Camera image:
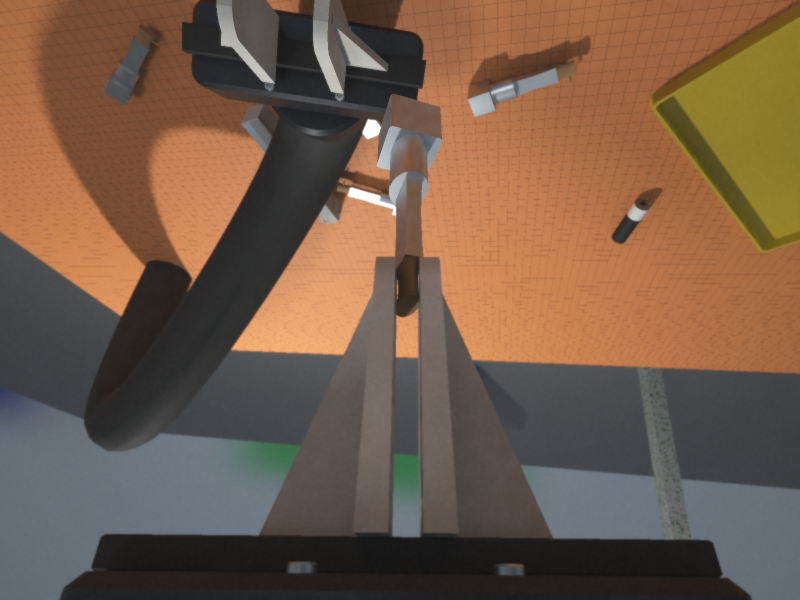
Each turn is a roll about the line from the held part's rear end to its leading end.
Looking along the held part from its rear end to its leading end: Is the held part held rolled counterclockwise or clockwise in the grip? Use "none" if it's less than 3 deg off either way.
clockwise
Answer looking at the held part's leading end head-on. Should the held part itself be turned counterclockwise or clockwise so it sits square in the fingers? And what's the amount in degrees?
clockwise, 17 deg
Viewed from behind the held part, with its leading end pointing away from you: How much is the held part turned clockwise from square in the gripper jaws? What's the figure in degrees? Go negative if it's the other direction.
17
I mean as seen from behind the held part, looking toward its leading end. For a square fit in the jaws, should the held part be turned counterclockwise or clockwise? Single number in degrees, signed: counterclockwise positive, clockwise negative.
17
